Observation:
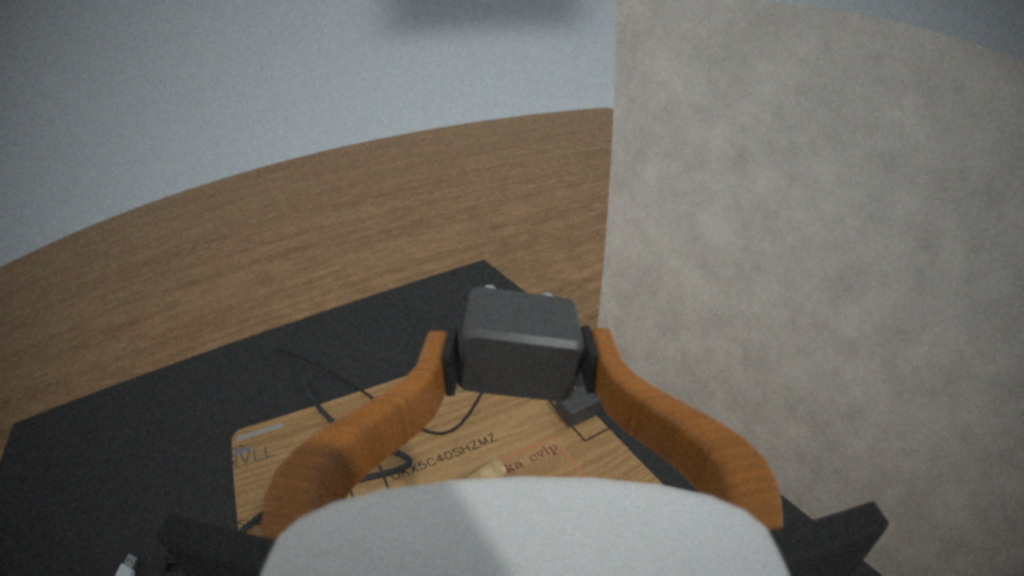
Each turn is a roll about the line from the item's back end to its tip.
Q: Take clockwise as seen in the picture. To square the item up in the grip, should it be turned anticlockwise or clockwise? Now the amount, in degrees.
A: anticlockwise, 10°
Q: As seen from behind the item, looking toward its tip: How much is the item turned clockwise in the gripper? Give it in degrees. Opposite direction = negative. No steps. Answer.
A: +10
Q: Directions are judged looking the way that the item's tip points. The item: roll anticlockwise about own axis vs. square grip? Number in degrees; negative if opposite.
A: -10
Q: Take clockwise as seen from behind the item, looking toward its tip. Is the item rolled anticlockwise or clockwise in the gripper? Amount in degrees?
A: clockwise, 10°
